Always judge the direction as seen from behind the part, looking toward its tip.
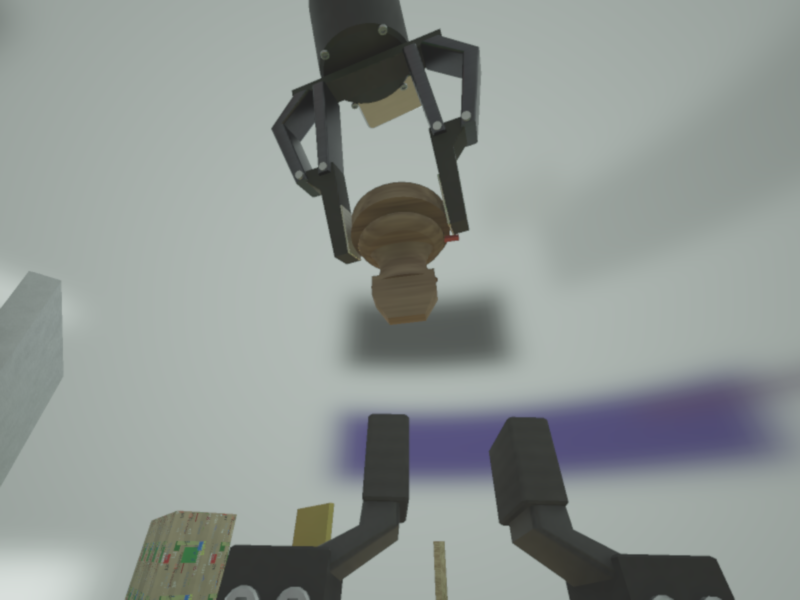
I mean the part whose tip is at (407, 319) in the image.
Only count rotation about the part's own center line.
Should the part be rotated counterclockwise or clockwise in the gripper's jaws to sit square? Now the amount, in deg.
clockwise, 11°
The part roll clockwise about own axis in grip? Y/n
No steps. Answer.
no
